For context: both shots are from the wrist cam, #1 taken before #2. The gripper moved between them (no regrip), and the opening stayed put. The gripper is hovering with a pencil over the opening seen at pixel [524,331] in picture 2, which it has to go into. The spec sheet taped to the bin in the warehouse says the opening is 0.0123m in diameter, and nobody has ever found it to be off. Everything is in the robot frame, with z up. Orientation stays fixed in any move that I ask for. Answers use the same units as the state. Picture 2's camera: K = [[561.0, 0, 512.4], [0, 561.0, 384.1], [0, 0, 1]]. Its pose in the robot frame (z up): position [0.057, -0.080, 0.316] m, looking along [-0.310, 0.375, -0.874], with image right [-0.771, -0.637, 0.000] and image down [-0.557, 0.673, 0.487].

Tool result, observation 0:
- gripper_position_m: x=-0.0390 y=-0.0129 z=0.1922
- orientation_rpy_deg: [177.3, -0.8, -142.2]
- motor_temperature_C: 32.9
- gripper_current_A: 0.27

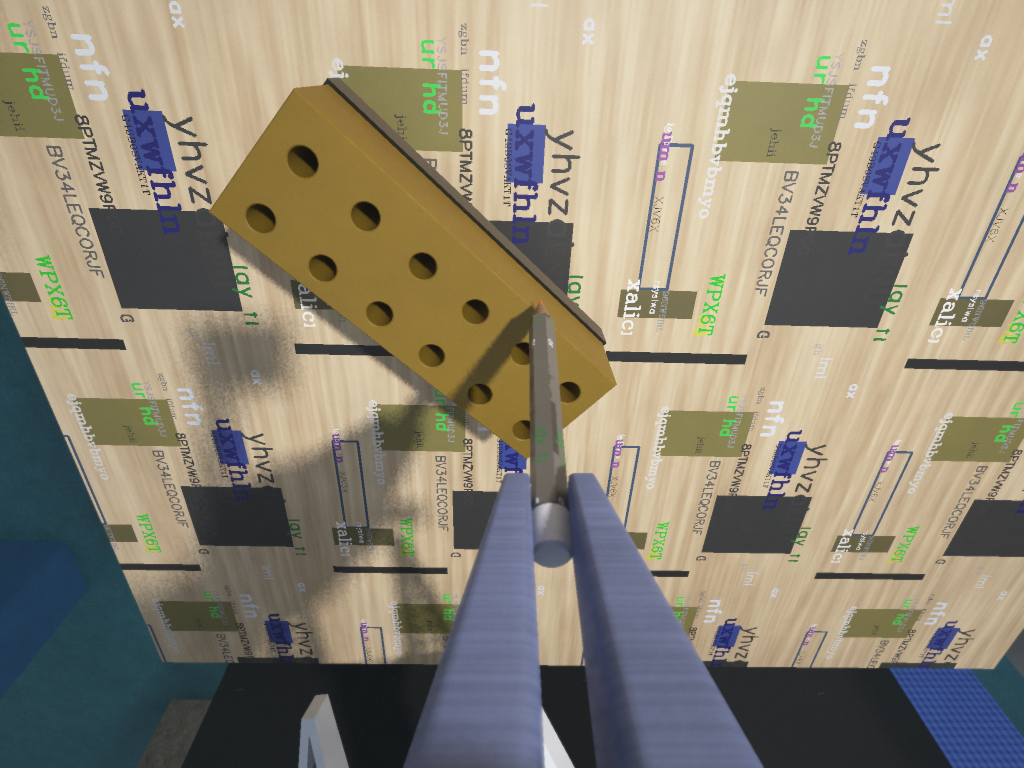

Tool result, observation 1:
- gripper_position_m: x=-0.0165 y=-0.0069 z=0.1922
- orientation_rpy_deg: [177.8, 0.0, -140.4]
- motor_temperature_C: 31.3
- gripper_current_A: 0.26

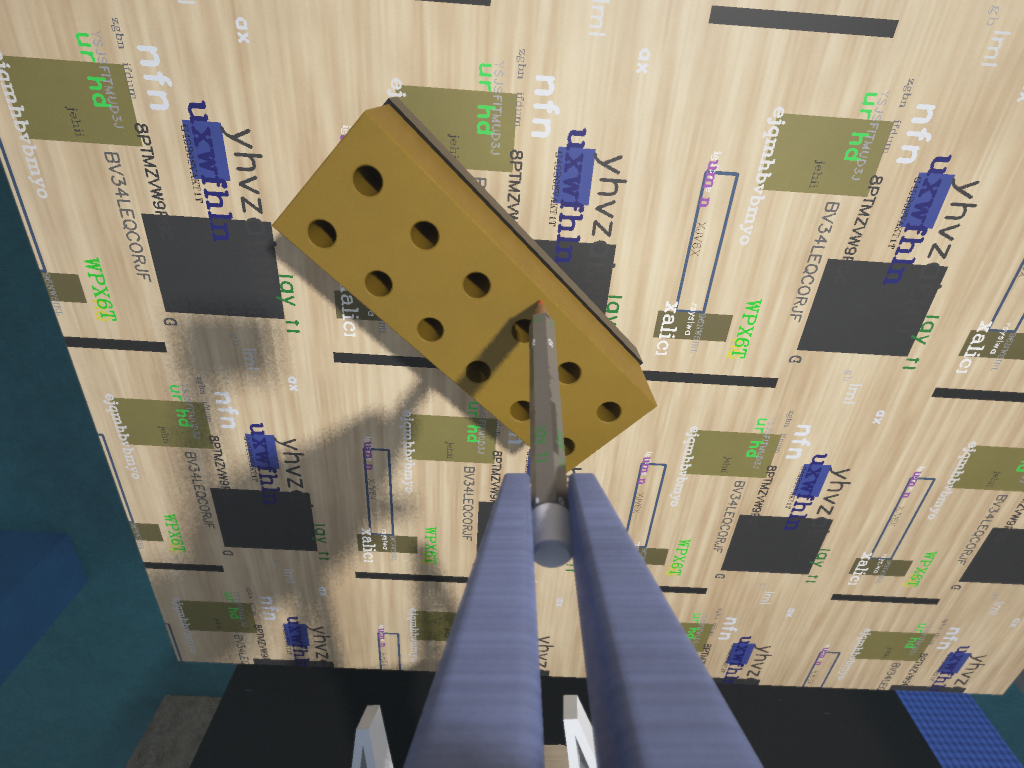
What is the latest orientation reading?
[177.8, 0.0, -140.4]

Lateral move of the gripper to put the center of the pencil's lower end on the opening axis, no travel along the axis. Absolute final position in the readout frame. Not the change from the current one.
x=-0.0211 y=0.0100 z=0.1922

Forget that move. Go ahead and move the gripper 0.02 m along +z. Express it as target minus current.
x=0.0000 y=0.0000 z=0.0200
